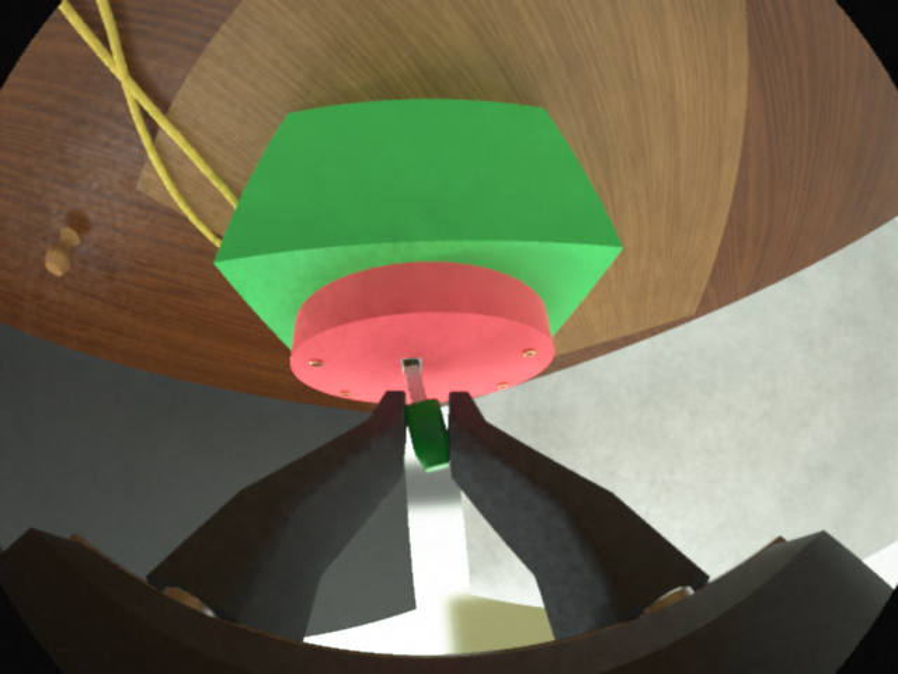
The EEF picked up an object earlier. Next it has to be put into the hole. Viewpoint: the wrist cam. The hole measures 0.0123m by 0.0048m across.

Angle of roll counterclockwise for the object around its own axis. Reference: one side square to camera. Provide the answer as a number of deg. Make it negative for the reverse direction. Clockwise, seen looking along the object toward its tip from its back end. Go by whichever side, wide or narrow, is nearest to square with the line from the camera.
-2
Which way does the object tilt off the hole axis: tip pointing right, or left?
Left
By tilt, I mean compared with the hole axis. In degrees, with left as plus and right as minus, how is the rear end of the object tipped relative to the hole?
-11°
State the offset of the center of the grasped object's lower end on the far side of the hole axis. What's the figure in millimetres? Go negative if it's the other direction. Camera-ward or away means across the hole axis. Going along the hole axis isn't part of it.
+3.8
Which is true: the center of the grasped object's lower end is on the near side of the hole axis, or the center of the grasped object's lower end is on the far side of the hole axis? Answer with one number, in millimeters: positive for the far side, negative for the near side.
+3.8
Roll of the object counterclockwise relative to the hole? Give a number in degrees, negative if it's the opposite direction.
0
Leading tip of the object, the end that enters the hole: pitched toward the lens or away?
Away
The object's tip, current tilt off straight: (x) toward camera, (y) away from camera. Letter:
y
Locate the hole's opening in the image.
(411, 365)
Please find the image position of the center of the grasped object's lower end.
(411, 373)
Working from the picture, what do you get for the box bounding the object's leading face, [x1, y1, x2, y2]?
[403, 363, 419, 382]
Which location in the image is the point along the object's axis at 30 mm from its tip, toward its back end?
(437, 467)
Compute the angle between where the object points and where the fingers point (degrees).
50°
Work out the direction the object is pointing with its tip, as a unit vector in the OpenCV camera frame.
[-0.27, -0.83, 0.48]
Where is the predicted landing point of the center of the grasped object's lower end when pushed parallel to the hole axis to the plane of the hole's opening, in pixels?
(411, 369)
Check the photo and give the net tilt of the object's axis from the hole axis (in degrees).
13°
